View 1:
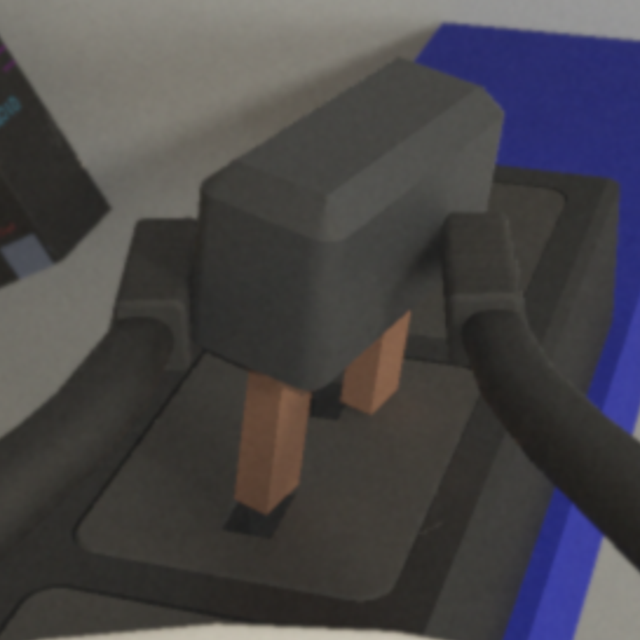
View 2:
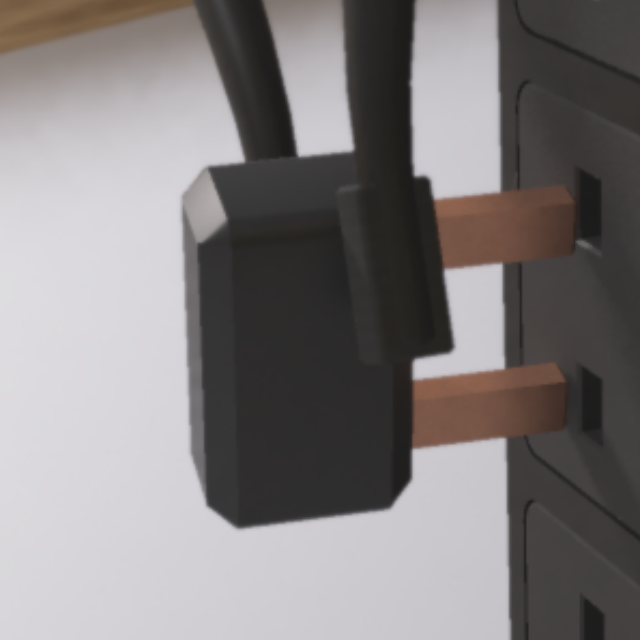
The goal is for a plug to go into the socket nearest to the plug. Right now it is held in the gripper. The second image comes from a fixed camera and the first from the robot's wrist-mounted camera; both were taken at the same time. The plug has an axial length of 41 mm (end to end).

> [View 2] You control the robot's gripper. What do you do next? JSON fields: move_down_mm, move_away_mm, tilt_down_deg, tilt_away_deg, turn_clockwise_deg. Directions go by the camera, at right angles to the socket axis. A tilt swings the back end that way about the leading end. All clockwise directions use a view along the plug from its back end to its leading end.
{"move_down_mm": 0.5, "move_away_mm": -3.1, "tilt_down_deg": 3, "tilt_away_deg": -9, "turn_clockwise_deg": -12}

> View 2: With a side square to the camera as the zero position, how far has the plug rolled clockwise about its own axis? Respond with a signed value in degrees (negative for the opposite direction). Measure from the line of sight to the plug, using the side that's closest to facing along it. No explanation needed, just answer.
32

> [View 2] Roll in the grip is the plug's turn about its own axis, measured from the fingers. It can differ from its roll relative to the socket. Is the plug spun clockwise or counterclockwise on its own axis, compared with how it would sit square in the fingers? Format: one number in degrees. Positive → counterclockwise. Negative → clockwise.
-30
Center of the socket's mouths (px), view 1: (292, 450)
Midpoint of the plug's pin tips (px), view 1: (319, 444)
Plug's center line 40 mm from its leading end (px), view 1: (365, 126)
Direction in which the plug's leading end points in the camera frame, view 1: [-0.14, 0.85, 0.50]
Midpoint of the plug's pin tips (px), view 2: (568, 309)
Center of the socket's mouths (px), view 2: (588, 310)
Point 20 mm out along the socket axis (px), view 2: (414, 339)
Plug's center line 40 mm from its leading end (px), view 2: (199, 352)
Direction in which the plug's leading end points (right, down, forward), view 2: [0.98, -0.11, 0.18]
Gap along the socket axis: 1.0 mm
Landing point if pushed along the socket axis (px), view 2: (576, 308)
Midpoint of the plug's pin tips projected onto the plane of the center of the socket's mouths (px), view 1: (320, 451)

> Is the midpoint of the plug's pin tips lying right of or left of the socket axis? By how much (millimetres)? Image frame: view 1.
Right, 3.1 mm
